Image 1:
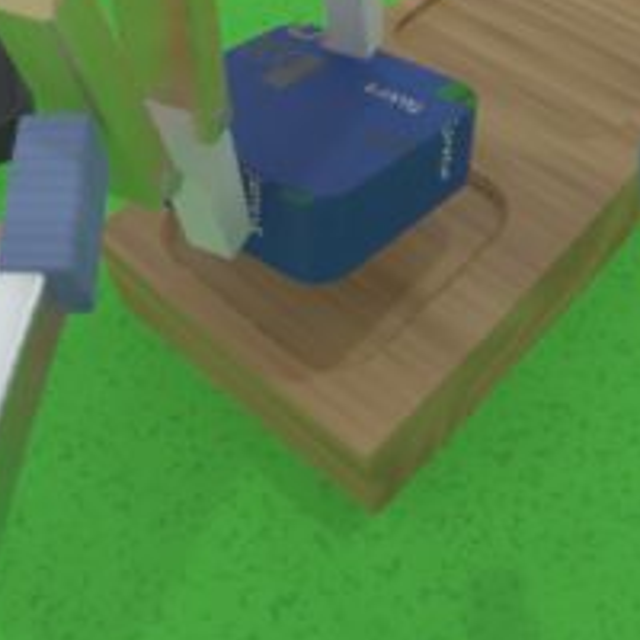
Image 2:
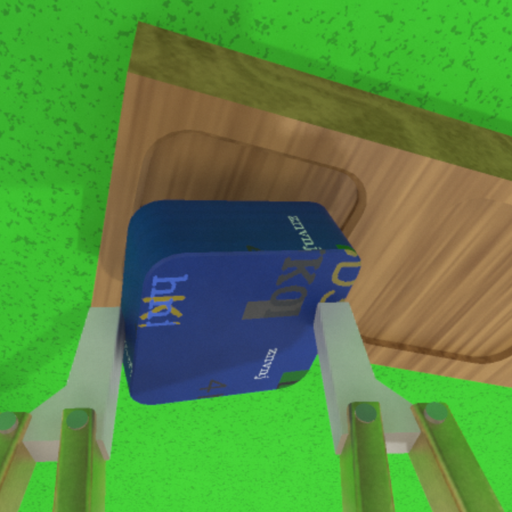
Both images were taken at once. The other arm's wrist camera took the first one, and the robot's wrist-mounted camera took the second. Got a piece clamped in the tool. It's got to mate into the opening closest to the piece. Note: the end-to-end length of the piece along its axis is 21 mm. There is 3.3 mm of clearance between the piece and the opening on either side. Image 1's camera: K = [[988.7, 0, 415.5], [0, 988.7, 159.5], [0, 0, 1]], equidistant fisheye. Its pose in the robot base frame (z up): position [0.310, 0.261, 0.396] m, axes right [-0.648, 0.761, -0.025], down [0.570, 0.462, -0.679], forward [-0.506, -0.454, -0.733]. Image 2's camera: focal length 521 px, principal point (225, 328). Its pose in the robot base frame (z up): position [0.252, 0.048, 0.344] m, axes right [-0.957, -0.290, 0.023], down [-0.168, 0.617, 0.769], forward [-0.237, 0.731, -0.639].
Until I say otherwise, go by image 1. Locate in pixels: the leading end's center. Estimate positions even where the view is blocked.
(306, 179)
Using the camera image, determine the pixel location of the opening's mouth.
(332, 218)
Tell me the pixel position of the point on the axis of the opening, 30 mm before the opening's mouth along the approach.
(319, 127)
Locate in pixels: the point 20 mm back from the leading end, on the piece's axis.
(307, 98)
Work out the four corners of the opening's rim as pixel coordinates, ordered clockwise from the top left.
(149, 231), (328, 90), (519, 203), (338, 381)
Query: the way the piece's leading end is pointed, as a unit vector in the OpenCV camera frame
[-0.07, 0.84, 0.54]
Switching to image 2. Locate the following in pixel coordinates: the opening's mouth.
(236, 242)
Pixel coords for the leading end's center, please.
(218, 282)
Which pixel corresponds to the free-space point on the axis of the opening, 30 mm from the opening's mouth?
(240, 314)
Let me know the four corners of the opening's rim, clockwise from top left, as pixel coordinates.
(157, 127), (374, 184), (290, 321), (122, 290)
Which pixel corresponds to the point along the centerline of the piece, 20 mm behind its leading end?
(240, 333)
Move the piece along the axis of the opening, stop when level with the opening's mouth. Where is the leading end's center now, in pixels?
(217, 238)
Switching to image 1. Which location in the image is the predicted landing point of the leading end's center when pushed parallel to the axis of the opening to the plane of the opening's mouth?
(315, 234)
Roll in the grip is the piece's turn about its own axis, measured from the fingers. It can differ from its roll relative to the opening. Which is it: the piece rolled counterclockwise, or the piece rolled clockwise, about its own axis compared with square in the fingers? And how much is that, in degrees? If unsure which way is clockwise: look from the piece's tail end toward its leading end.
Clockwise, 13°
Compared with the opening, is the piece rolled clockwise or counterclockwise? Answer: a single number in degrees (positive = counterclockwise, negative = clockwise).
4
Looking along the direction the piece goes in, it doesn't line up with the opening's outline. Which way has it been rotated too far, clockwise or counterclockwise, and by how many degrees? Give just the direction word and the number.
counterclockwise 4
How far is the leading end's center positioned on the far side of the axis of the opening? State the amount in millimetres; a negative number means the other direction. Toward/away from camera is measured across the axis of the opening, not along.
-4.0
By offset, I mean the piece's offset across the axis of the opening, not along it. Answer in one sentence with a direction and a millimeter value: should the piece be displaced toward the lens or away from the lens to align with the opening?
It should be displaced 4.0 mm away from the lens.
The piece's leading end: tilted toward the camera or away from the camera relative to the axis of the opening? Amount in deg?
Toward, 13°
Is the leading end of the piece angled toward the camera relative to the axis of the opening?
Yes
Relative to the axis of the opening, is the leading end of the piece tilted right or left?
Left
